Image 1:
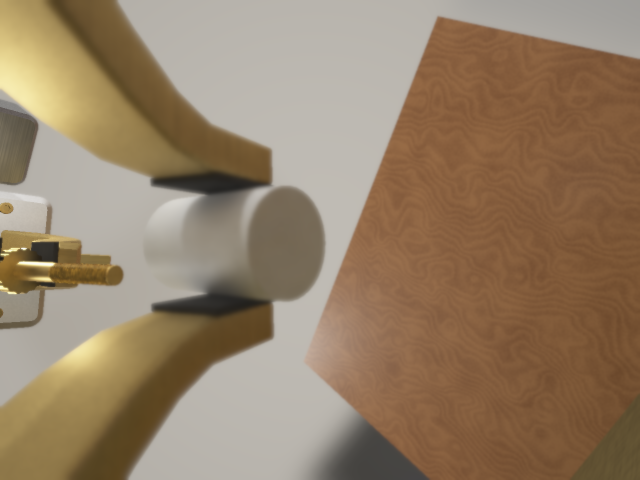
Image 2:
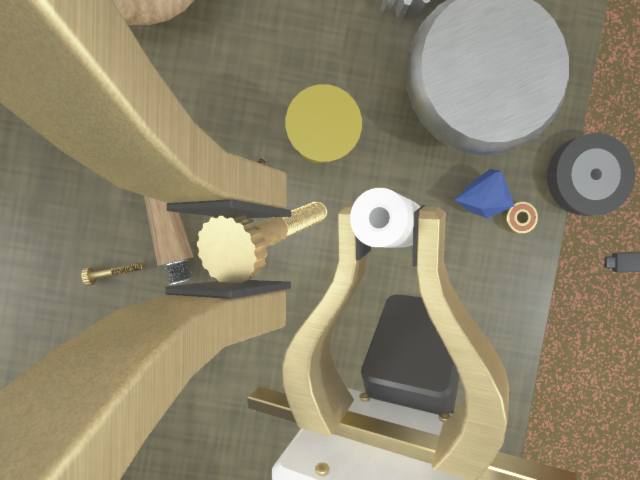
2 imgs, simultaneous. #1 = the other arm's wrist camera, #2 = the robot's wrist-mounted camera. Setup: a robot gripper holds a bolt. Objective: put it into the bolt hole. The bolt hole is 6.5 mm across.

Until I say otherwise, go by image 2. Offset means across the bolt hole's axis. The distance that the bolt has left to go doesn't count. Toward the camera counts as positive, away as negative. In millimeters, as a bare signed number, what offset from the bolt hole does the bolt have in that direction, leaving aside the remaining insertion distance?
-6.8
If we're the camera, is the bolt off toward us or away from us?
away from us
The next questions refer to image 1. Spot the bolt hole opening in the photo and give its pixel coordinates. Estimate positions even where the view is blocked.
(186, 244)
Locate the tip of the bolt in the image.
(115, 275)
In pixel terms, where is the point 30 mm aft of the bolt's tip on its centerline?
(31, 271)
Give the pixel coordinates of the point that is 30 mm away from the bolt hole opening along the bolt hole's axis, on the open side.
(111, 245)
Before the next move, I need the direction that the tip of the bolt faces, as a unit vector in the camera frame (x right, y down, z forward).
[0.92, 0.00, -0.39]
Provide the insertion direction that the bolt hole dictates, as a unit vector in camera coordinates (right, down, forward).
[0.78, -0.01, -0.62]
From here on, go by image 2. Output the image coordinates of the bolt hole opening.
(378, 217)
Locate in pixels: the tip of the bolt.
(318, 211)
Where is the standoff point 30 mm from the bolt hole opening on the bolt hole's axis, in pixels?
(339, 208)
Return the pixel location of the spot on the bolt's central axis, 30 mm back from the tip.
(248, 241)
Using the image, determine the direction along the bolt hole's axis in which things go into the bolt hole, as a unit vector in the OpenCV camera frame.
[0.43, 0.02, 0.90]
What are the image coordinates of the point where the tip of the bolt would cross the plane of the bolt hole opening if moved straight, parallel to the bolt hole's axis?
(355, 218)
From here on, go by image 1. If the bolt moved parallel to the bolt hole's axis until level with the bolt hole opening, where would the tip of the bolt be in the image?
(183, 281)
